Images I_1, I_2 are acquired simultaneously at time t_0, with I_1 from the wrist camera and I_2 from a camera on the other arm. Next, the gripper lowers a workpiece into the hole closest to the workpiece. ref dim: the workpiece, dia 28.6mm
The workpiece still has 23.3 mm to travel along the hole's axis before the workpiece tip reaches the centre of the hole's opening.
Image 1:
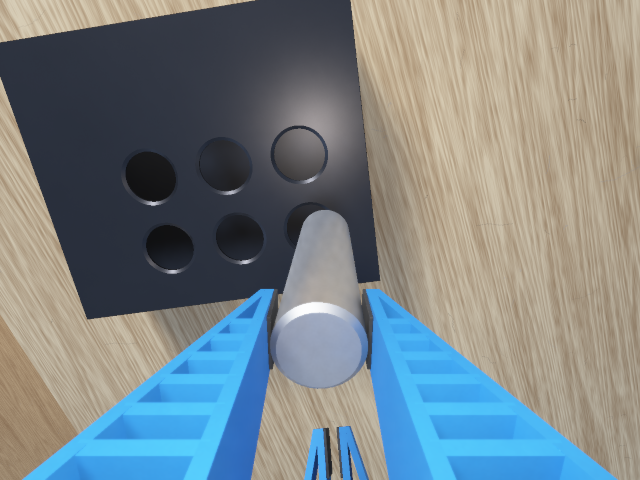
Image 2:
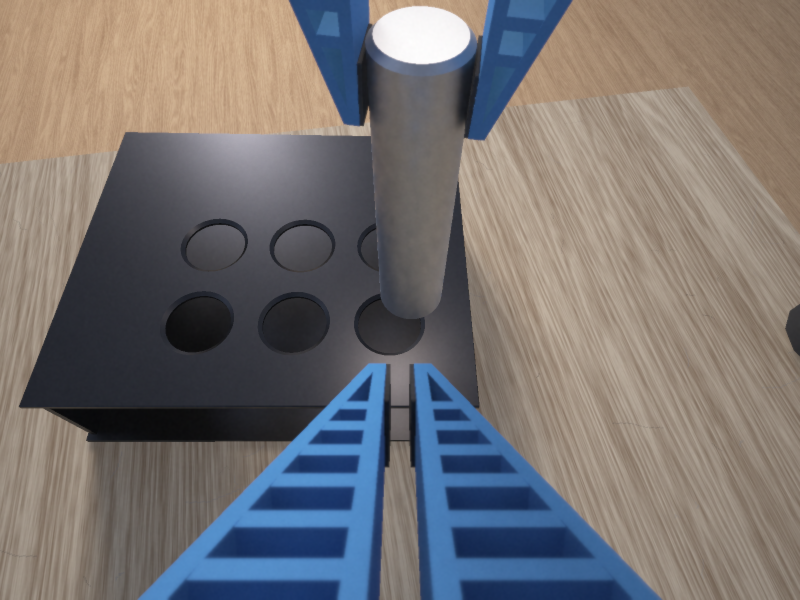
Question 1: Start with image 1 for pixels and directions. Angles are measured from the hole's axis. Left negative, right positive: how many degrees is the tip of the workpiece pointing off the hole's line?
2°
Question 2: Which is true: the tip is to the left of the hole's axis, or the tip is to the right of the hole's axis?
right
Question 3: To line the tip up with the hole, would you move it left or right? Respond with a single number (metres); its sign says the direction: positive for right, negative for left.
-0.009
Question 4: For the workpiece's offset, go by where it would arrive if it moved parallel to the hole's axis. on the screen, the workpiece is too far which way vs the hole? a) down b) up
b
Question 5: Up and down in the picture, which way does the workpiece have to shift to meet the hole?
Down
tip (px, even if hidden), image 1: [325, 232]
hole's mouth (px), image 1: [310, 228]
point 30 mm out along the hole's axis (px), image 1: [309, 242]
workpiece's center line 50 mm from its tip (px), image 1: [323, 260]
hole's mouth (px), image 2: [389, 322]
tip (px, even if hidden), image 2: [410, 294]
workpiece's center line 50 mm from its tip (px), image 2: [413, 226]
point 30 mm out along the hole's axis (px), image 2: [390, 292]
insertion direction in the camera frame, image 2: [-0.03, 0.50, 0.86]
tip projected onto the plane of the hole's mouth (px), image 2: [408, 317]
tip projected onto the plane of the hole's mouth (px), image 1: [324, 222]
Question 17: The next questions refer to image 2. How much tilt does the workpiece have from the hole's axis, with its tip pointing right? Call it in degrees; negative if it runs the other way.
2
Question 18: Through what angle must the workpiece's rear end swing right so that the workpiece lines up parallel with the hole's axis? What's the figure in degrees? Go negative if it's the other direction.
2
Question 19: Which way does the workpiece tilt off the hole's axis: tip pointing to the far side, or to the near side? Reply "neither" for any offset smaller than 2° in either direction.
neither
